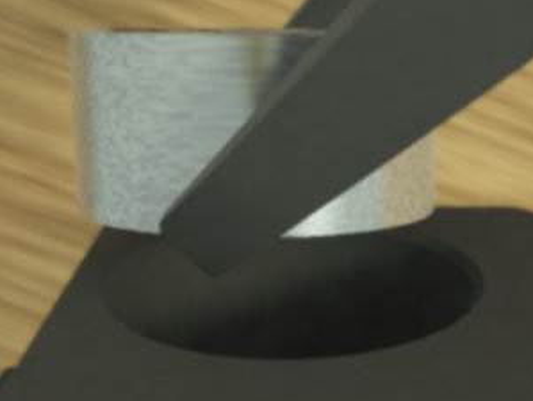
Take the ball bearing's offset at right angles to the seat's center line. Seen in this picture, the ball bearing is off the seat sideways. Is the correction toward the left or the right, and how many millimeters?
Toward the right, 4.1 mm
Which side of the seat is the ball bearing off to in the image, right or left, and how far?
Left, 4.1 mm
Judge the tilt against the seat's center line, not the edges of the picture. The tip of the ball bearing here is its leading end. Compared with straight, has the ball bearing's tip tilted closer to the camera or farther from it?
Closer to the camera.
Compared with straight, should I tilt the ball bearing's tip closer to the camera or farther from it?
Farther from the camera.
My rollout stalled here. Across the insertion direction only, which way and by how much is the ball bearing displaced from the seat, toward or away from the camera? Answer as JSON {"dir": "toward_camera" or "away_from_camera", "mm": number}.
{"dir": "away_from_camera", "mm": 6.2}
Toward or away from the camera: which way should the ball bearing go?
Toward the camera
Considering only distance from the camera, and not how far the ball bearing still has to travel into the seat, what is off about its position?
It is too far from the camera
